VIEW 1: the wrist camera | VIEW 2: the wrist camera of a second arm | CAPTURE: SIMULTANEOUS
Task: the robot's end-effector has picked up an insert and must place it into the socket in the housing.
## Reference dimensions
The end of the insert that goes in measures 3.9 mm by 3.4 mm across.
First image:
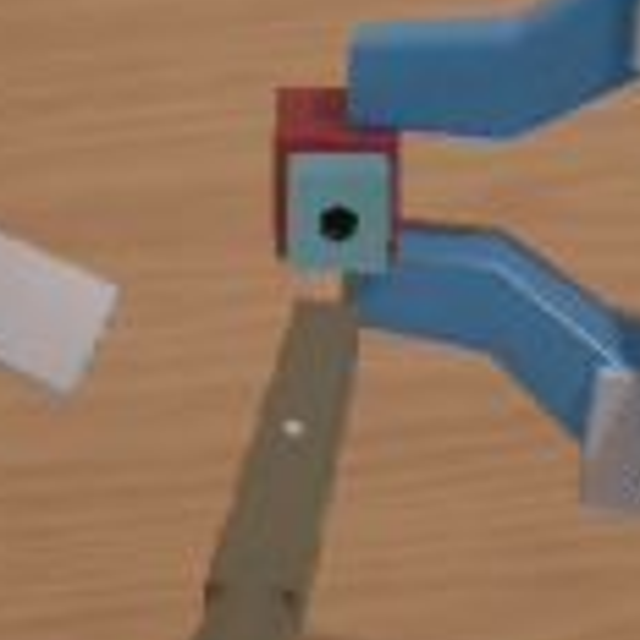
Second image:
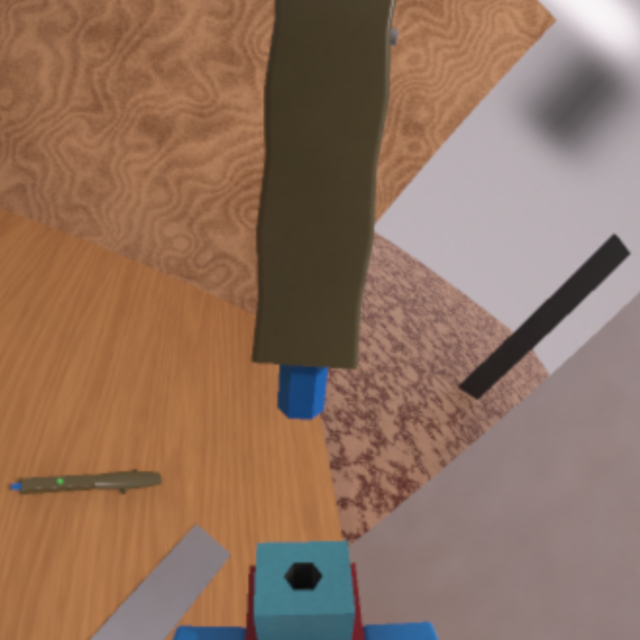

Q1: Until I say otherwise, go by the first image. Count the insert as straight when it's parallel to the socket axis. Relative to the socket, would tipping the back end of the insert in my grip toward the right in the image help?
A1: Yes
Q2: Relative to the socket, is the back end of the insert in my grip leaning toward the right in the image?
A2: No
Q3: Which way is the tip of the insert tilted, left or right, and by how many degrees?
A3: Right, 6 degrees
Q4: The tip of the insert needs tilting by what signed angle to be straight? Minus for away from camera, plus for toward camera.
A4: +5°
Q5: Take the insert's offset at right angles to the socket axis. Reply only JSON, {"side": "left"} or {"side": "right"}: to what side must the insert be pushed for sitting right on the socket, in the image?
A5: {"side": "right"}
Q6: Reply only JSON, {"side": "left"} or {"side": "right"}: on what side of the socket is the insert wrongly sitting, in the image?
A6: {"side": "left"}
